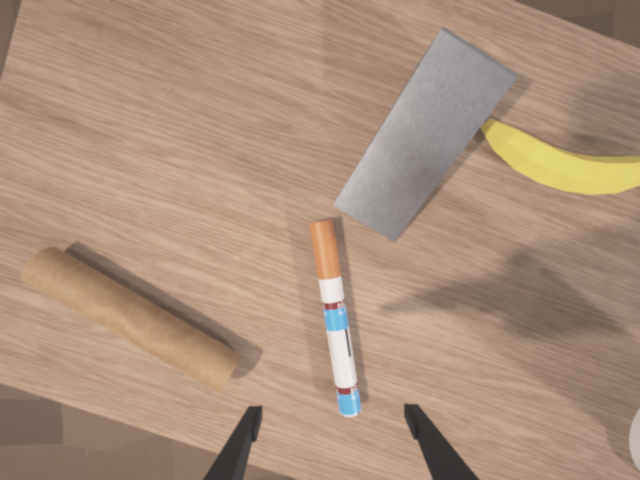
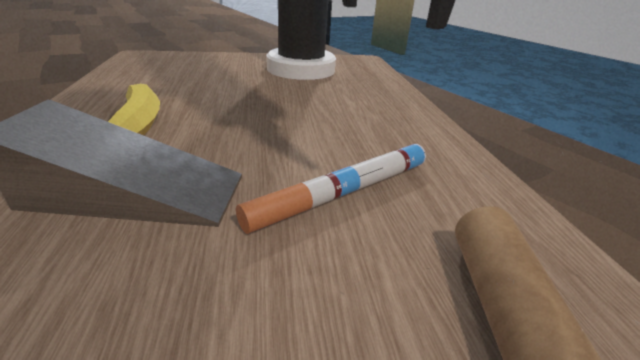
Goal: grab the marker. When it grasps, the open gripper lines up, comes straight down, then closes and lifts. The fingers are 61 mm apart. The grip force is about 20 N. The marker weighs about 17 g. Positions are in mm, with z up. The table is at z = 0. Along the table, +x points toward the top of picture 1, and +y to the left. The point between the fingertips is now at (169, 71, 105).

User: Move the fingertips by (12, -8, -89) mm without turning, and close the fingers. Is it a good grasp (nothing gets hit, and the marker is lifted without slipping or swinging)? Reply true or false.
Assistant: false

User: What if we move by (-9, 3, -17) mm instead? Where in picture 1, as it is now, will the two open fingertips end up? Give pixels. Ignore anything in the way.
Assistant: (261, 407) and (387, 406)

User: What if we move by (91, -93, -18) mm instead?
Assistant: (466, 201) and (596, 200)

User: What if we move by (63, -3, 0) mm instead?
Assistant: (268, 267) and (414, 265)
